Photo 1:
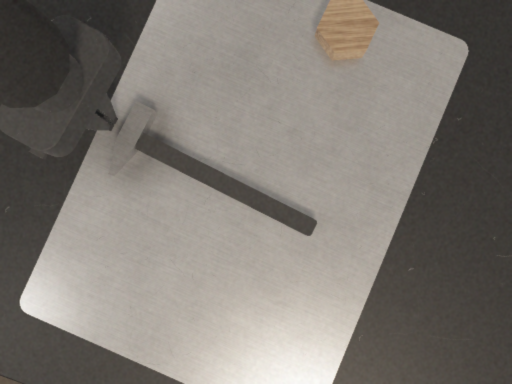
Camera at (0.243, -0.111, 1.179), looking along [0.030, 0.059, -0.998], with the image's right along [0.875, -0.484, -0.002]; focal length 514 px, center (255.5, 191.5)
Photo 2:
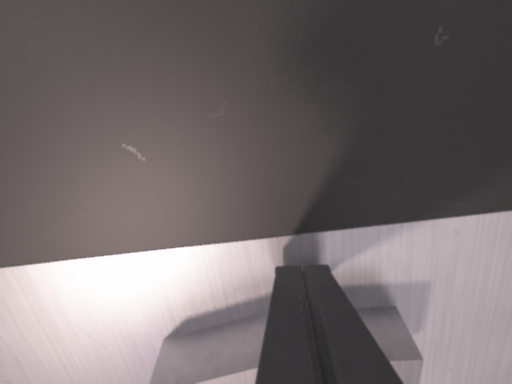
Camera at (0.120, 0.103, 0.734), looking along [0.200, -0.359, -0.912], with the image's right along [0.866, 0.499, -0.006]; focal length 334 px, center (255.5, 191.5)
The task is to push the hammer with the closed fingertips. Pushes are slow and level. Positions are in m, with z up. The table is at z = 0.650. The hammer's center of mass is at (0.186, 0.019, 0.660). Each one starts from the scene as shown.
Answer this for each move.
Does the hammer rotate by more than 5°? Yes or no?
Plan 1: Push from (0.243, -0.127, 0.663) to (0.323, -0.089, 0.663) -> Yes
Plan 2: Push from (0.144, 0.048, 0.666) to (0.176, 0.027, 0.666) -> No
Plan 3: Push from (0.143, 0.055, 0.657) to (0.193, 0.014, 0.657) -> No
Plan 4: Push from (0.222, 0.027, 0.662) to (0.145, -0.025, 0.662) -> Yes
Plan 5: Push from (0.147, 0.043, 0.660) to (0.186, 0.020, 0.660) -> No
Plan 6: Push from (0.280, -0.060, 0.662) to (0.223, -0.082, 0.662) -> Yes
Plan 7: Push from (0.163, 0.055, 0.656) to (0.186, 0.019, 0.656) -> No
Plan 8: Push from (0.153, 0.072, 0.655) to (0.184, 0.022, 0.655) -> No
